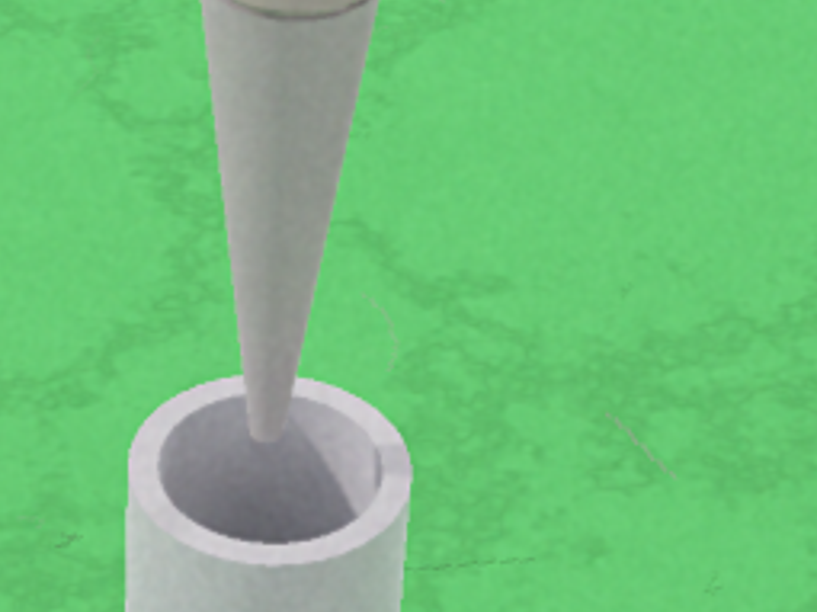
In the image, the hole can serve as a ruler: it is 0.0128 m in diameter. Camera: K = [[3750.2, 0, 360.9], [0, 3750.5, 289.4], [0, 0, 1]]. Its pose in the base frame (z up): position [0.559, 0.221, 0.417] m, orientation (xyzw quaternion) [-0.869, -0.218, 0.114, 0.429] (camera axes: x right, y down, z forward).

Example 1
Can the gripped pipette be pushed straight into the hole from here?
Yes. It's lined up and straight, so slide it straight in.
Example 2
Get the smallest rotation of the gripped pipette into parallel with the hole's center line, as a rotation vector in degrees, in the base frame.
[1, 0, 0]
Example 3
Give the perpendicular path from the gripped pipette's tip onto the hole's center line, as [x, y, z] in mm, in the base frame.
[0.7, -0.7, -0.1]
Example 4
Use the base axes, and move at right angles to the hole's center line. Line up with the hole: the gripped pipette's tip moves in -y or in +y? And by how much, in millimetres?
0.7 mm -y
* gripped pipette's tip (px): [266, 431]
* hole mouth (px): [270, 466]
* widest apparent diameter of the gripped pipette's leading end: 34 px
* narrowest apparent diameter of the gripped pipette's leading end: 22 px
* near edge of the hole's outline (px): [266, 544]
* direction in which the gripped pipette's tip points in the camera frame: [-0.06, 0.78, 0.62]
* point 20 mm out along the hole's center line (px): [284, 187]
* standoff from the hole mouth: 1.8 mm
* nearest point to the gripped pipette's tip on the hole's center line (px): [271, 442]
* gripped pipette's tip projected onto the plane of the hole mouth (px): [265, 455]
